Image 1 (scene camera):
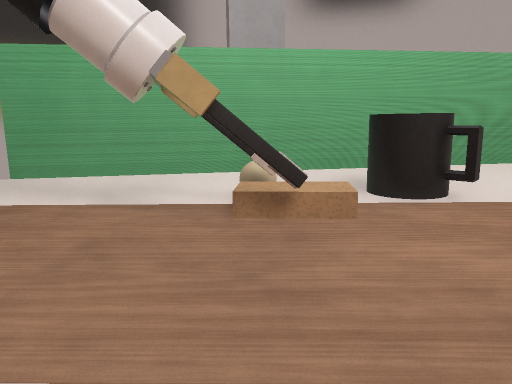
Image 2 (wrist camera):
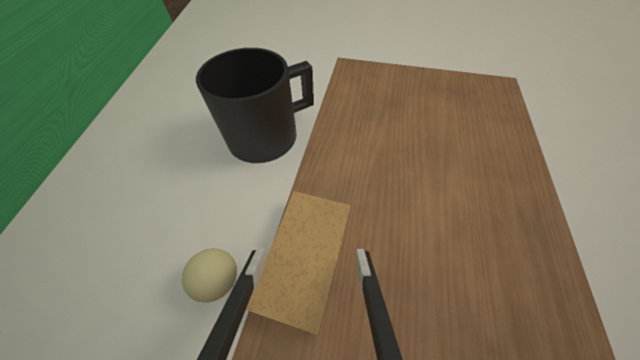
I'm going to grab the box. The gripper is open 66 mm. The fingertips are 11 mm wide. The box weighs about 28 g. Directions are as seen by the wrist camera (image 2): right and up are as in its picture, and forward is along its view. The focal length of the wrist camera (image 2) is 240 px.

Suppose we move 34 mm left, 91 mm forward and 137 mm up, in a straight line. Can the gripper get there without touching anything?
No.
